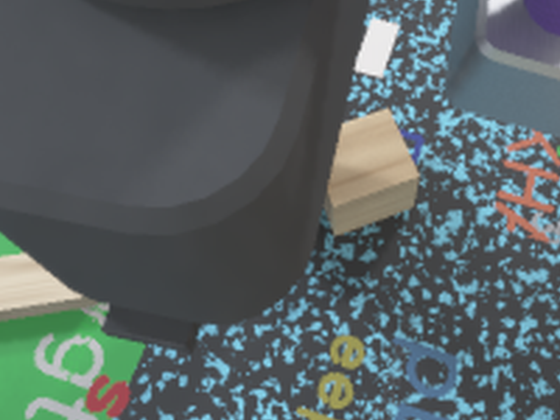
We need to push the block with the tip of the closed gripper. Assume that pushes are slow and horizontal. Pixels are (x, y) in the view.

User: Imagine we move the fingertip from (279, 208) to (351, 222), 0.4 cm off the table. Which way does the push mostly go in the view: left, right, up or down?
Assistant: right

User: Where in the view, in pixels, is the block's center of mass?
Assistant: (361, 172)

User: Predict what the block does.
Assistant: It slides, and turns counterclockwise by about 30° (seen from above).
